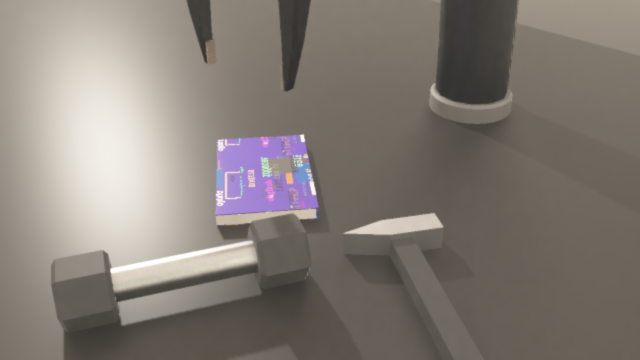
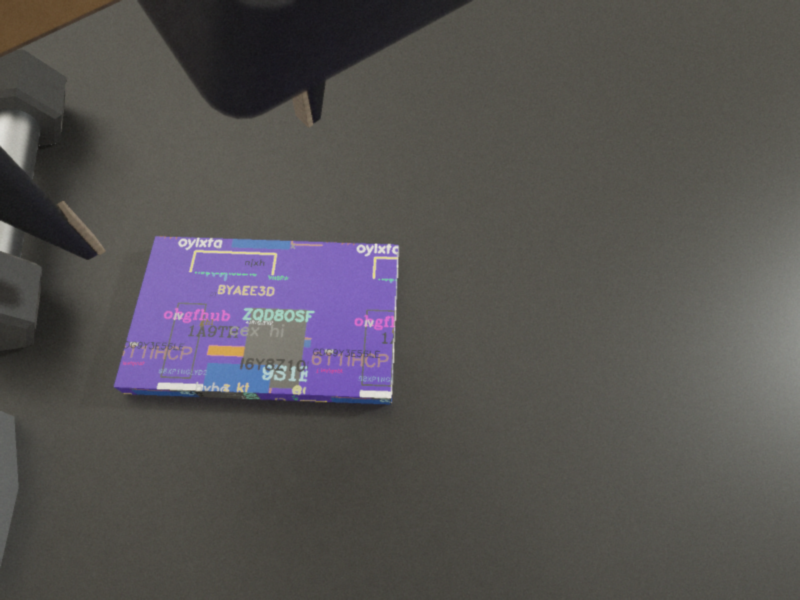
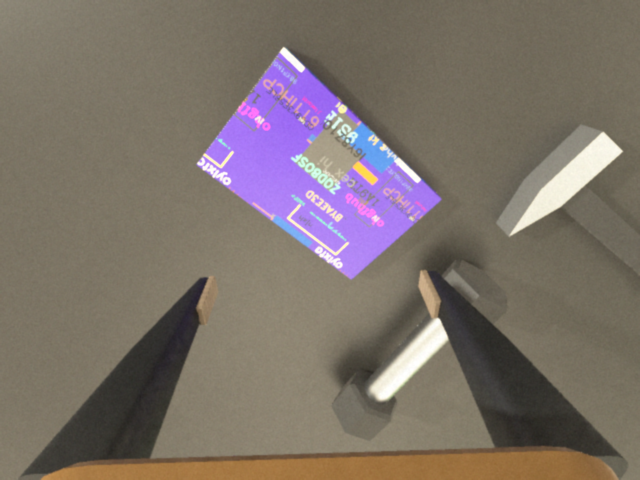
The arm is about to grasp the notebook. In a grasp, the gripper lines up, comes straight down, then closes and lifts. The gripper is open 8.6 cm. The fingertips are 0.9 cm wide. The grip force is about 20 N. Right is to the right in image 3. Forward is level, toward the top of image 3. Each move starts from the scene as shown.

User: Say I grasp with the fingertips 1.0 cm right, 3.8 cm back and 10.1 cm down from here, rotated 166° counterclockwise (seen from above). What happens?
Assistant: It slips out as the fingers close.

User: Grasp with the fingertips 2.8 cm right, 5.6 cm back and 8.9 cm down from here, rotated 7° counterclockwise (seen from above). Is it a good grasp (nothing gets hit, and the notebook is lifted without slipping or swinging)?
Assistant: No.
